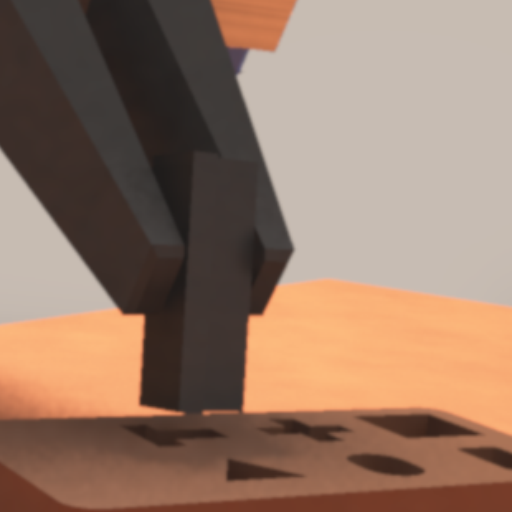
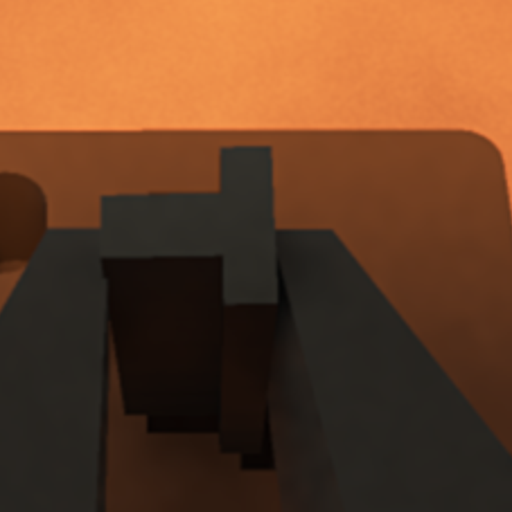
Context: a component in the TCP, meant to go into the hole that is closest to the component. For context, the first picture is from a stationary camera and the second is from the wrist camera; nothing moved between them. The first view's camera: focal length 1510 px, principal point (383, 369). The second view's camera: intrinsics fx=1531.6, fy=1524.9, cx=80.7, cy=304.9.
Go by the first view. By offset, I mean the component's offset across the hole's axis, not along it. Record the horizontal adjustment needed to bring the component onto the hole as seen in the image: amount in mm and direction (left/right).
2.3 mm left

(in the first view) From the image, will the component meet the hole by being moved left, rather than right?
Yes

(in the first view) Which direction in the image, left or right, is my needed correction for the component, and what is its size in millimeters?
Left, 2.3 mm

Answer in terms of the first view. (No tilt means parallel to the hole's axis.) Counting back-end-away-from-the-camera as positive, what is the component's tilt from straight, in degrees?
8 degrees

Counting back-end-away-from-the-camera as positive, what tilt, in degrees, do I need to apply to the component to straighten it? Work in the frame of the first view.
-8 degrees

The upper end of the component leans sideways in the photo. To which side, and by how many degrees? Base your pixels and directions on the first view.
Left, 2°

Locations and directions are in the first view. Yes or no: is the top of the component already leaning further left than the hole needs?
yes

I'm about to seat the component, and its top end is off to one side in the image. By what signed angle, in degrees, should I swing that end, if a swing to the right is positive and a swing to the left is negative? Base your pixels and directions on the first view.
2°

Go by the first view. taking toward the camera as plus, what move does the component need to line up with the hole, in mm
+1.2 mm

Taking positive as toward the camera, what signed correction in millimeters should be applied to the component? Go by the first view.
+1.2 mm

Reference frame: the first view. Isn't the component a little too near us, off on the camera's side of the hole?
No
